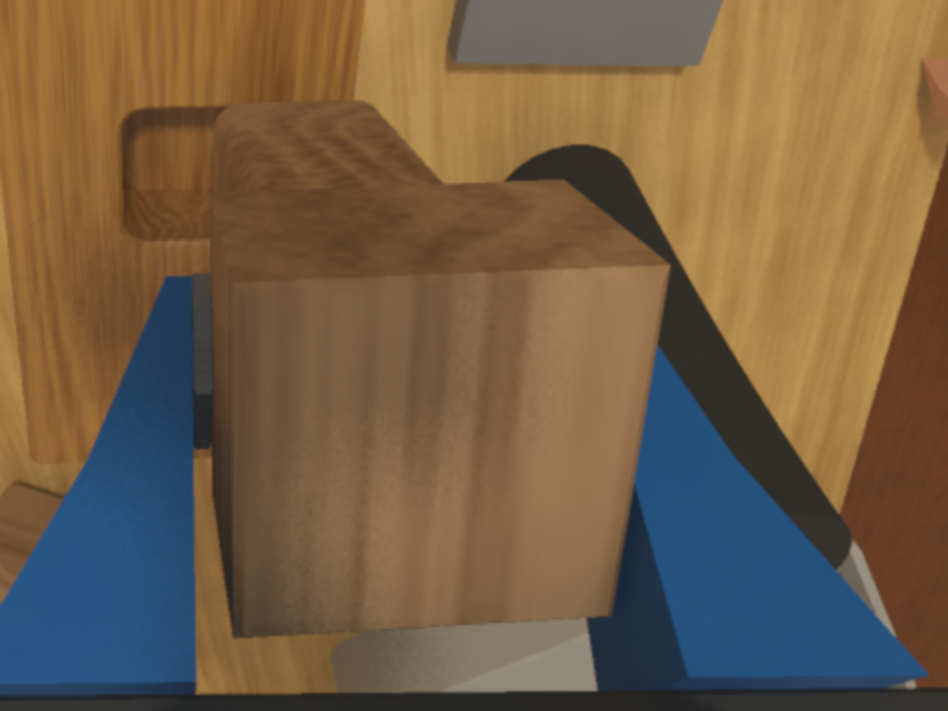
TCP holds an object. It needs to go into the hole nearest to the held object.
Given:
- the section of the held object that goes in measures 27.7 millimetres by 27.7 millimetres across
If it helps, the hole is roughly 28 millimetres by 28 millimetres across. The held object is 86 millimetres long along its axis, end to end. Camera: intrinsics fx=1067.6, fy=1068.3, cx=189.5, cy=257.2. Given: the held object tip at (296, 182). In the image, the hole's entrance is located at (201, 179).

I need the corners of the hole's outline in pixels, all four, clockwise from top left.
(120, 111), (284, 108), (273, 240), (124, 244)
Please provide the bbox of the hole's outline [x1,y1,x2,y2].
[120, 108, 284, 244]
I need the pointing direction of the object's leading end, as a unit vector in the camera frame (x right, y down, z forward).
[-0.07, -0.38, 0.92]
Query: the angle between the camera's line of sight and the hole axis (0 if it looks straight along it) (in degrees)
33°
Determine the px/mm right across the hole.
5.6
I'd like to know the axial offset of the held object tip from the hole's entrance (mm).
11.5 mm
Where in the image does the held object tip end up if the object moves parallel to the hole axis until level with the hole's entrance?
(286, 147)
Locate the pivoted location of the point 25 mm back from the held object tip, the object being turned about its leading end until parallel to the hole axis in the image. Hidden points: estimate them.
(321, 274)
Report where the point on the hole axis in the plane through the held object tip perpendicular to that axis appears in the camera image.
(206, 215)
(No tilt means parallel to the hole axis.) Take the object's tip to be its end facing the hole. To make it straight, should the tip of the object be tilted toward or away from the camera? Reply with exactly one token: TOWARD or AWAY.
TOWARD
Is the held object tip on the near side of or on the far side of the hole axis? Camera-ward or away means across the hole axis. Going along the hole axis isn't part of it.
near side
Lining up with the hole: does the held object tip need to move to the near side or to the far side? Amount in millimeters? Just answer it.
far side, 2.7 mm
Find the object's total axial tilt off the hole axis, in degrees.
15°
